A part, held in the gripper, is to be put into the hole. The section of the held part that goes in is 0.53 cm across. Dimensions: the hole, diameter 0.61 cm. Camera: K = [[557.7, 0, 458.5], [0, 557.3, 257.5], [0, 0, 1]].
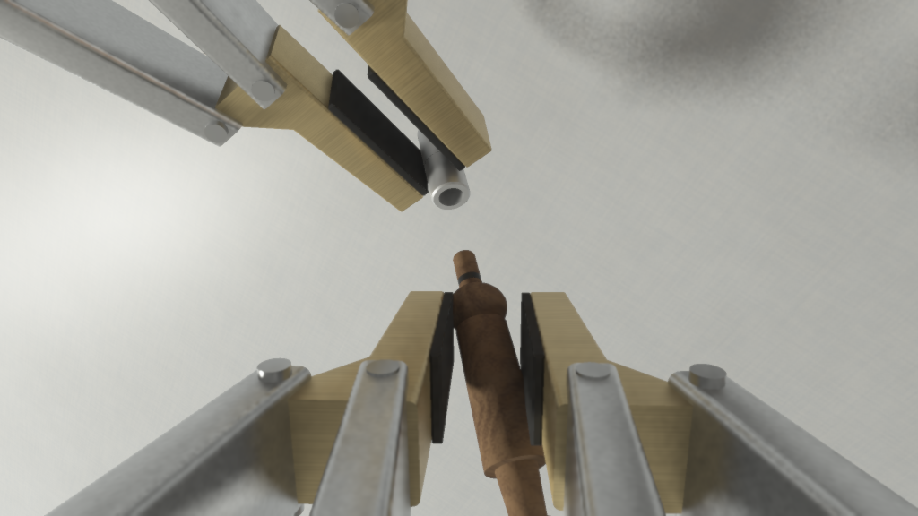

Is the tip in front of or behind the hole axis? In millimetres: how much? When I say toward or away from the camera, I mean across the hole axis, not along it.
Behind, 5.7 mm
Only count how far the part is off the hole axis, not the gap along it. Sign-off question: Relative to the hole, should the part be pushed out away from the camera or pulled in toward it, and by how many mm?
In toward the camera, 5.7 mm
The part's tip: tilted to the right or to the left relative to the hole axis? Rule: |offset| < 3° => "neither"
neither
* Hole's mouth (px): [451, 197]
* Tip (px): [463, 256]
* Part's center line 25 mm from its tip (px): [486, 349]
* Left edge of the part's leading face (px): [453, 258]
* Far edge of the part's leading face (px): [465, 262]
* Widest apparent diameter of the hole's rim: 25 px
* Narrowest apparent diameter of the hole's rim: 17 px
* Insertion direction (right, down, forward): [-0.19, -0.78, 0.60]
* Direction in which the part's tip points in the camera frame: [-0.19, -0.78, 0.60]
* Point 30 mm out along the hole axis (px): [477, 299]
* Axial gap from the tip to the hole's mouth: 14.0 mm
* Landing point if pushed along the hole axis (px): [452, 212]
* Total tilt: 0°
